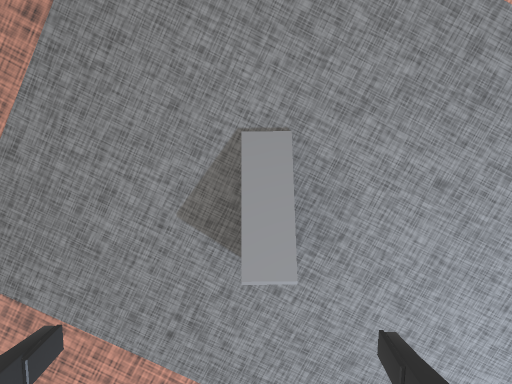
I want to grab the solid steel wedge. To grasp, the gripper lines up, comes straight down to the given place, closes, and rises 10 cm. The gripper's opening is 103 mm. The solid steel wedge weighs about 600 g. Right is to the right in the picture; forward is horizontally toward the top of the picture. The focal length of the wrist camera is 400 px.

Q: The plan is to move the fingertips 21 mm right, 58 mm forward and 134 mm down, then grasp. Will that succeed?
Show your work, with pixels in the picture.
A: Open fingertips: [192, 143] and [354, 146]
Their height above the table: 19 mm
Way in: clear.
Between the pads: nothing. They close 10 mm short of it.
Answer: No.

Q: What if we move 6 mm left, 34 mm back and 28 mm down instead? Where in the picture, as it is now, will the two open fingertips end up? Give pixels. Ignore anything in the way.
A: [87, 378] and [338, 383]

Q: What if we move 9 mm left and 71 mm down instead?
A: [113, 263] and [318, 267]

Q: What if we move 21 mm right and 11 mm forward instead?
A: [125, 305] and [444, 311]

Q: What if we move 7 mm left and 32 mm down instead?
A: [84, 296] and [338, 300]

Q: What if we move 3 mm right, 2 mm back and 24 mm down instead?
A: [101, 309] and [366, 314]

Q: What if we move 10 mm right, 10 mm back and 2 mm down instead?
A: [99, 359] and [405, 365]
